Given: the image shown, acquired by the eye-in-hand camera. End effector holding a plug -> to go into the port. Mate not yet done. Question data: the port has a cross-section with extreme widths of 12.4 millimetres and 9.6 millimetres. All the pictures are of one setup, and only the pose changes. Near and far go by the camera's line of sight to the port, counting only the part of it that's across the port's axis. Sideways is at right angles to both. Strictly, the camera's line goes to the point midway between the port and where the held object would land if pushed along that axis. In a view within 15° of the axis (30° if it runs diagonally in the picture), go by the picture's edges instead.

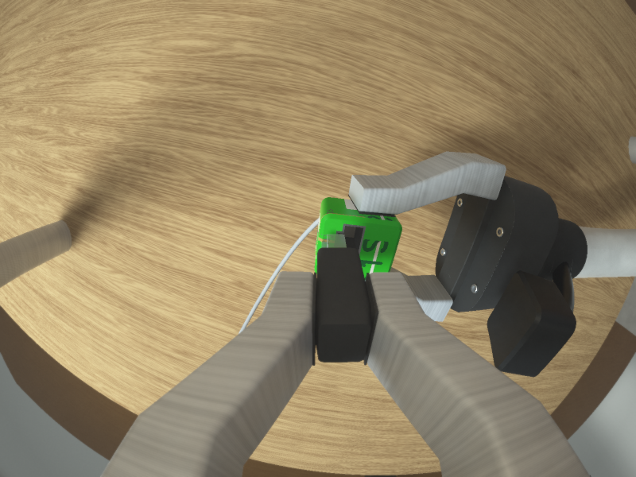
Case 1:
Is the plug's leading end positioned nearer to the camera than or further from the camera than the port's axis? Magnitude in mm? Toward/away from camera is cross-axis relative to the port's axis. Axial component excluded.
1.2 mm further
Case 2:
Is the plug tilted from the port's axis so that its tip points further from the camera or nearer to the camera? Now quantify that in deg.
0°
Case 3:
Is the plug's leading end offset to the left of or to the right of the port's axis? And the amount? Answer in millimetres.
6.8 mm left
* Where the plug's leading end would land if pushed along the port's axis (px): (335, 245)
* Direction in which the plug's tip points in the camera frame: [0.01, -0.47, 0.88]
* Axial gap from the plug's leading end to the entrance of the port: 0.9 mm

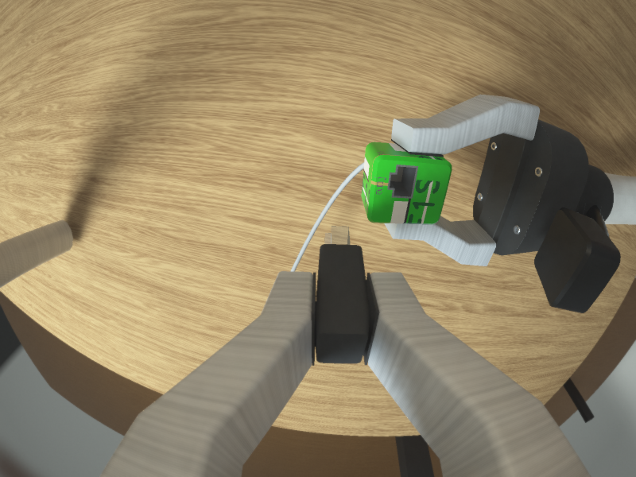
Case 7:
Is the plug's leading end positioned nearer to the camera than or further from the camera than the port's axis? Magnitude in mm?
9.9 mm further
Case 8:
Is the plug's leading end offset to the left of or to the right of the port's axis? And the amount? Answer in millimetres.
31.3 mm left
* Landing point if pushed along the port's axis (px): (338, 226)
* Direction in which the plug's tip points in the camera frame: [0.05, -0.58, 0.81]
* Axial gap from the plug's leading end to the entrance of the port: 8.5 mm

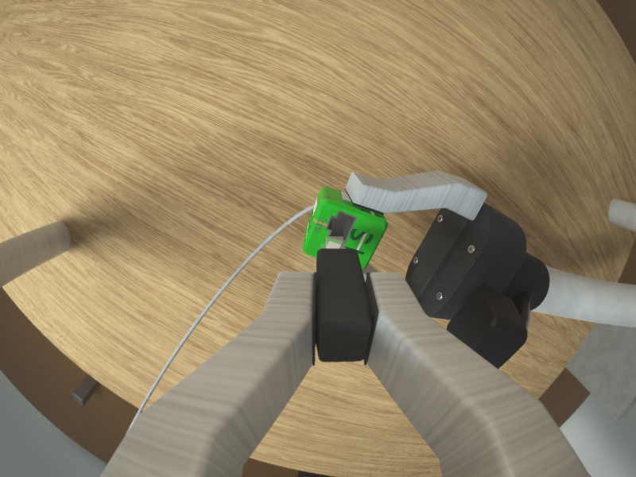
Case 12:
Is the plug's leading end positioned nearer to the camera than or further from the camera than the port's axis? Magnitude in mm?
1.8 mm further
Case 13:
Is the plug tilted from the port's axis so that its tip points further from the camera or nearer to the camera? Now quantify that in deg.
2° further
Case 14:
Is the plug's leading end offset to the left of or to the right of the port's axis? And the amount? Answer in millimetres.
4.5 mm left
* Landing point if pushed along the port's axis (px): (332, 232)
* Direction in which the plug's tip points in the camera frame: [0.00, -0.44, 0.90]
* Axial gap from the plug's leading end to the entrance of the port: 15.3 mm
